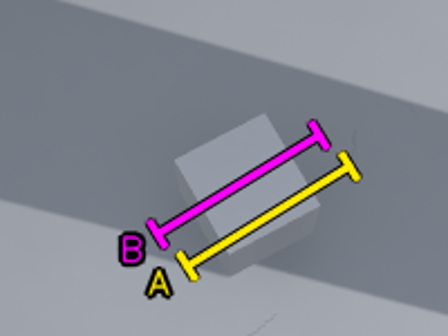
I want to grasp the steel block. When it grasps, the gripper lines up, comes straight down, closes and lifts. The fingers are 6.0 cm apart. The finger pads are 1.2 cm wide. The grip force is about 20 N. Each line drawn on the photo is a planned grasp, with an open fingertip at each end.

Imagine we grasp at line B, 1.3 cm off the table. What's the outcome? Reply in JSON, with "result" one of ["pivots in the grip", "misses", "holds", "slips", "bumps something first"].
{"result": "holds"}
